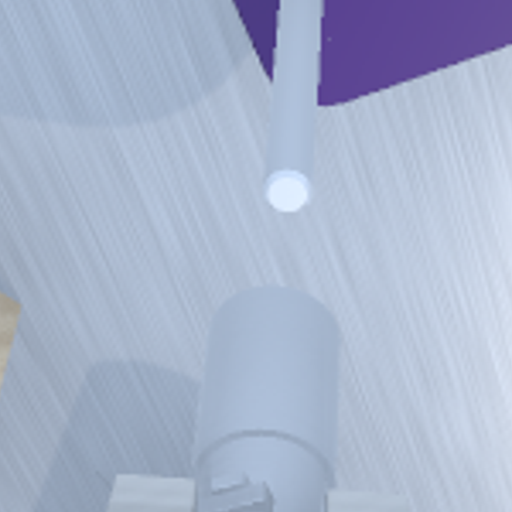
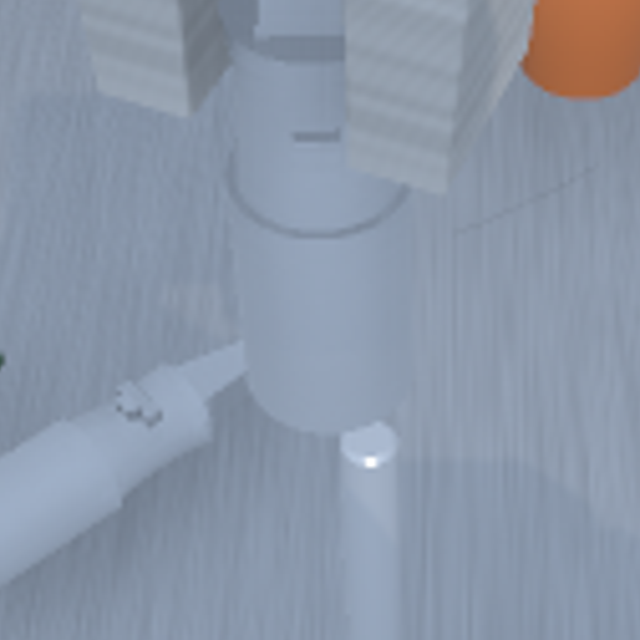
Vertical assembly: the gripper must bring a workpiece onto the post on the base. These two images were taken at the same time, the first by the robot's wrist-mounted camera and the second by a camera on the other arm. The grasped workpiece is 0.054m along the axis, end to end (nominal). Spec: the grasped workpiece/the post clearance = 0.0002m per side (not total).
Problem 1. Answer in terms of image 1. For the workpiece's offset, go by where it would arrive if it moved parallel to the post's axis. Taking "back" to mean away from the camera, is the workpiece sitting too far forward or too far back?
too far back
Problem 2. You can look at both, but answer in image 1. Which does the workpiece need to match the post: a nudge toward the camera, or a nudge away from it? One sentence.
It needs a nudge toward the camera.
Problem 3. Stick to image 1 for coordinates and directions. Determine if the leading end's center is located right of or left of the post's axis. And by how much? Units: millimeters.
0.3 mm left
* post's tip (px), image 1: (287, 194)
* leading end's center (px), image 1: (274, 339)
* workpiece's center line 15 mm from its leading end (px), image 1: (267, 429)
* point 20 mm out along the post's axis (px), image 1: (279, 299)
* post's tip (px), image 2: (368, 438)
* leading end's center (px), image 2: (330, 369)
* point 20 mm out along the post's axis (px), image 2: (365, 294)
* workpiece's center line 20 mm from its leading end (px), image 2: (321, 202)
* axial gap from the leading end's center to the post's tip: 17.5 mm
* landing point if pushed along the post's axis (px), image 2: (336, 491)
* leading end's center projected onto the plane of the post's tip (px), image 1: (280, 246)
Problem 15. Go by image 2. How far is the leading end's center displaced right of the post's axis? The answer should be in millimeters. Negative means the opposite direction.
-3.2
